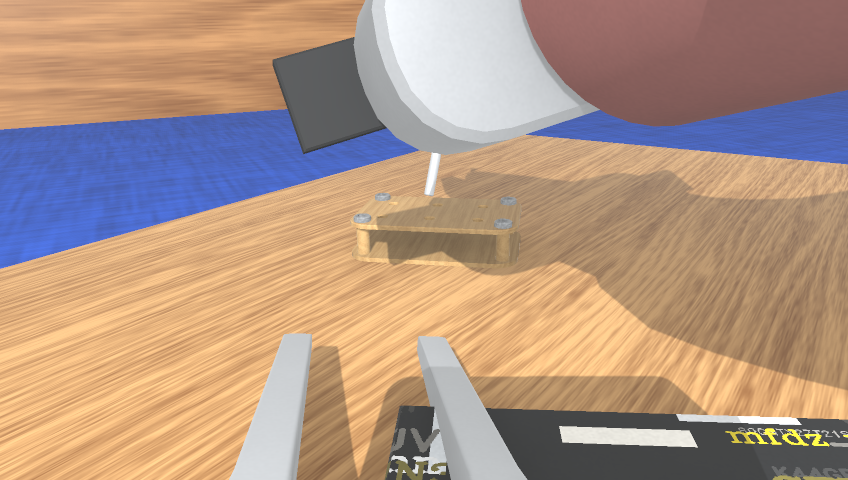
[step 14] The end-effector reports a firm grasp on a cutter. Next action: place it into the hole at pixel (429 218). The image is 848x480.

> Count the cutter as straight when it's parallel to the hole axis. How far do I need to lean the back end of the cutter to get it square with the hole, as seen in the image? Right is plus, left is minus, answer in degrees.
-11°

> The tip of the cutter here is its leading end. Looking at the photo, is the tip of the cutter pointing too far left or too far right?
It's pointing too far left.

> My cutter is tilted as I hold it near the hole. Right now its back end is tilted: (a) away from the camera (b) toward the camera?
a

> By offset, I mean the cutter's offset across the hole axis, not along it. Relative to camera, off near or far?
Far

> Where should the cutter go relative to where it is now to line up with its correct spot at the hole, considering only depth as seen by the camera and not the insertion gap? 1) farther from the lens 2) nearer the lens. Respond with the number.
2
